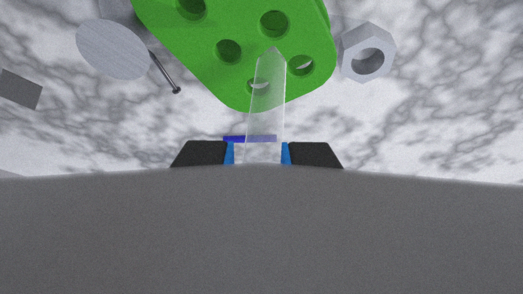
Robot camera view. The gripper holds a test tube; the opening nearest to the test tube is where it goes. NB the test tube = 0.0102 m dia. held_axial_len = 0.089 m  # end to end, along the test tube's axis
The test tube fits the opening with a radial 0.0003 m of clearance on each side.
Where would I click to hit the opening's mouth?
(273, 25)
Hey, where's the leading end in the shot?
(272, 48)
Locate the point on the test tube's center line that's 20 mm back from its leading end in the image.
(269, 85)
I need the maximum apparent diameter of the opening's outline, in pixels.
29
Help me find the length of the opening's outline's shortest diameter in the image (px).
27
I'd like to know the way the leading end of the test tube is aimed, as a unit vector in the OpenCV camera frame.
[0.08, -0.79, 0.61]
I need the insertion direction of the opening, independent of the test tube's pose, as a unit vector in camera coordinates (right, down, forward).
[0.03, -0.79, 0.62]
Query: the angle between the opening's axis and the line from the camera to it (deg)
29
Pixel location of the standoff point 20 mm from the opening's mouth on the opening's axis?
(273, 57)
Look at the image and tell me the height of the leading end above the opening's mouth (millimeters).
10.1
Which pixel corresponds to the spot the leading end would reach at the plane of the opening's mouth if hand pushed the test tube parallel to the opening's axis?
(273, 33)
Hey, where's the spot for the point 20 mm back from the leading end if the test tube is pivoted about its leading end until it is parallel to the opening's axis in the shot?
(272, 85)
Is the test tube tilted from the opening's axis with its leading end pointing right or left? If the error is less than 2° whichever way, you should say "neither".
right
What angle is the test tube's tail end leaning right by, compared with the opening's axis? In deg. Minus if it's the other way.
-3
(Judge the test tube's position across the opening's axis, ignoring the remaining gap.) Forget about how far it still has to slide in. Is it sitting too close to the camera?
No
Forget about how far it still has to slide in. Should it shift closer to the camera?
Yes
